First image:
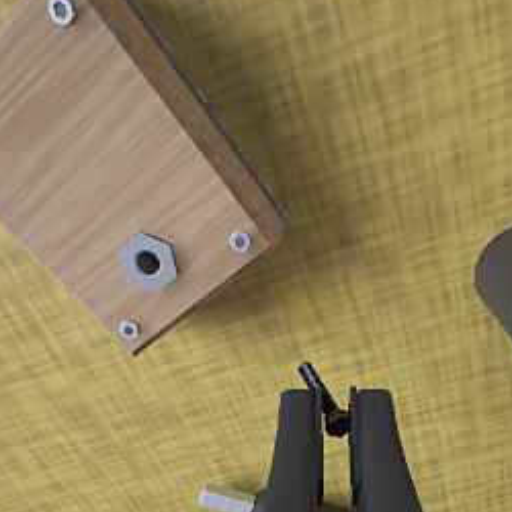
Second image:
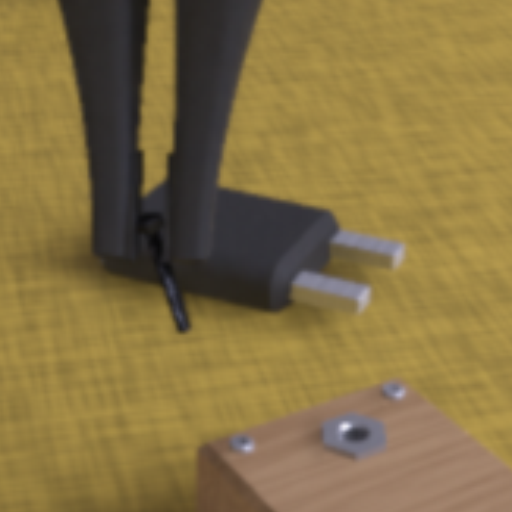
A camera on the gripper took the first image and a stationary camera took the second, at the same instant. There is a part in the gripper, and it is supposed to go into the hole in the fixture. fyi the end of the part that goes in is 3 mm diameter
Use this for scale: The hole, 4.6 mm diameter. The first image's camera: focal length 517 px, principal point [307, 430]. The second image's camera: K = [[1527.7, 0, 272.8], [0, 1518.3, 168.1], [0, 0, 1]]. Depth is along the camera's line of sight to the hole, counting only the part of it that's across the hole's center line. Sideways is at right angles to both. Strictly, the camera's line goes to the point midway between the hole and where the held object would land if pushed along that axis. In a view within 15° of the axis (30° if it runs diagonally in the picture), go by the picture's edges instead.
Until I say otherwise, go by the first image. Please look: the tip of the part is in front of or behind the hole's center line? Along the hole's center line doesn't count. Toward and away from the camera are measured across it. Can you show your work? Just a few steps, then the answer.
The first image: tip at [304, 367], hole at [147, 263]
The second image: tip at [184, 329], hole at [354, 432]
Let g be the gap along the axis, d the offset away from the first image's camera, and s the offset to the right in the first image
s ≈ 36.0 mm
In the first image it looks -5.8 mm out along the axis: 0.39 g + 0.84 d - 0.38 s = -5.8
In the second image it looks 16.4 mm out along the axis: 0.82 g + 0.53 d + 0.21 s = 16.4
Solving: g = 6.7 mm, d = 6.3 mm
Answer: behind
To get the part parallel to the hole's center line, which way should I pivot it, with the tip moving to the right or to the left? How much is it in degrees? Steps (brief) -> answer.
Tip at [304, 367]
20 mm back along its center line: [335, 417]
If it were straight, that would be at [304, 419]
The difference has a component of 28.3 px to the right
At about 5.51 px/mm, that's 28.3 / 5.51 = 5.1 mm
Its rear end leans asin(5.1 / 20) = 15° that way, so its tip points to the left
Answer: right, 15°
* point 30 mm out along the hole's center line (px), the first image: [96, 322]
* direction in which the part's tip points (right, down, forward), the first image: [-0.28, -0.54, 0.79]
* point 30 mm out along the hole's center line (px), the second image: [361, 277]
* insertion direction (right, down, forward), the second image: [-0.02, 0.90, 0.43]
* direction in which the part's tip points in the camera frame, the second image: [0.26, 0.88, 0.39]
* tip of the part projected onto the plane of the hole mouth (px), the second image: [185, 359]
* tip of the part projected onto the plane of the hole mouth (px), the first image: [304, 354]
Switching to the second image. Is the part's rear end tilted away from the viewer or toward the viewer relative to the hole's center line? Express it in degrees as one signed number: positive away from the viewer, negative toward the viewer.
1
